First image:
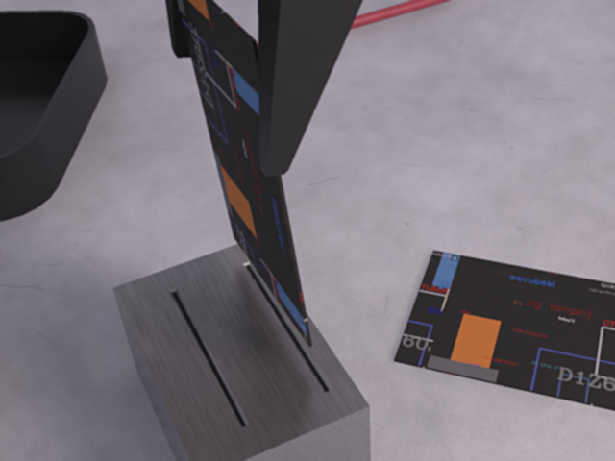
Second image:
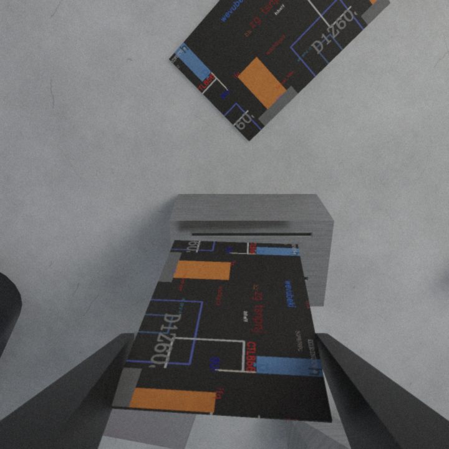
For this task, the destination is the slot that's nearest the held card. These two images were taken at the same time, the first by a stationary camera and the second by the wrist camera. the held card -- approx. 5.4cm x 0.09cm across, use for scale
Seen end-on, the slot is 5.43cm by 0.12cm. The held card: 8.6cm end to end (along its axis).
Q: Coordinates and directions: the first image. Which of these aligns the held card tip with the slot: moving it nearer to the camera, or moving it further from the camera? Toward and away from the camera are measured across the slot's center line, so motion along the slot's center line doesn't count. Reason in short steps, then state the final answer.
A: The first image: tip at [269, 287], slot at [284, 322]
The second image: tip at [235, 242], slot at [251, 235]
Let g be the gap along the axis, d the offset away from the first image's camera, and s the offset to the right in the first image
s ≈ -2.8 mm
In the first image it looks 9.9 mm out along the axis: 0.69 g + 0.73 d + 0.01 s = 9.9
In the second image it looks 2.3 mm out along the axis: 0.43 g - 0.43 d - 0.79 s = 2.3
Solving: g = 7.1 mm, d = 6.9 mm
Answer: Nearer
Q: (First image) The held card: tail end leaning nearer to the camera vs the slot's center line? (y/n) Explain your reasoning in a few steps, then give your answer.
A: If it were straight, the held card would be seen about 46° from end-on
It's seen about 49° from end-on
Its tail end leans 49 - 46 = 3° further from the camera, so its tip points nearer to the camera
Answer: No
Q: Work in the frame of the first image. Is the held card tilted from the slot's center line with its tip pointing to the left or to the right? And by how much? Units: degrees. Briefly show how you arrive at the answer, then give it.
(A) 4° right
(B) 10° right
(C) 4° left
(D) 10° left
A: Tip at [269, 287]
50 mm back along its center line: [237, 136]
If it were straight, that would be at [251, 140]
The difference has a component of 13.8 px to the left
At about 4.13 px/mm, that's 13.8 / 4.13 = 3.3 mm
Its tail end leans asin(3.3 / 50) = 4° that way, so its tip points to the right
Answer: A
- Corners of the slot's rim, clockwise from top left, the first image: [246, 266], [250, 265], [327, 386], [323, 387]
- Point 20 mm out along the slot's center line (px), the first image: [278, 270]
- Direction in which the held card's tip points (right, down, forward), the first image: [0.12, 0.77, 0.62]
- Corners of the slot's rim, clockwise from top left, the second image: [193, 233], [308, 233], [308, 236], [194, 236]
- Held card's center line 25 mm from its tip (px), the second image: [232, 274]
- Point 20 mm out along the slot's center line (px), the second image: [254, 255]
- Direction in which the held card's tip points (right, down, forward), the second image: [0.07, -0.44, 0.90]
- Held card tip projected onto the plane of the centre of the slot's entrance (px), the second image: [235, 235]
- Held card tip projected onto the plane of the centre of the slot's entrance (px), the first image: [272, 305]
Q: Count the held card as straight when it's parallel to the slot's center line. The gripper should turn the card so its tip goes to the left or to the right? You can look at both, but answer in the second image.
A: So the tip goes to the left.
